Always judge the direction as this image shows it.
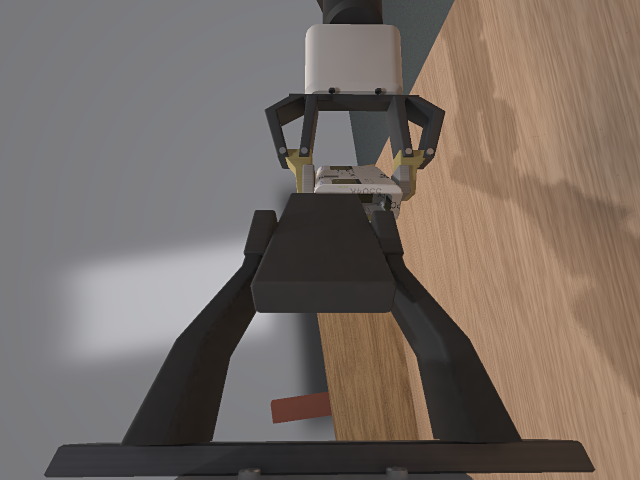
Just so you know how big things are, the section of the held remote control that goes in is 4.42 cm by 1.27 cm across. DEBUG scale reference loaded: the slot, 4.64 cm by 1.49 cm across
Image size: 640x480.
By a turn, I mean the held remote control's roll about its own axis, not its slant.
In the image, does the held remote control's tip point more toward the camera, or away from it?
Away
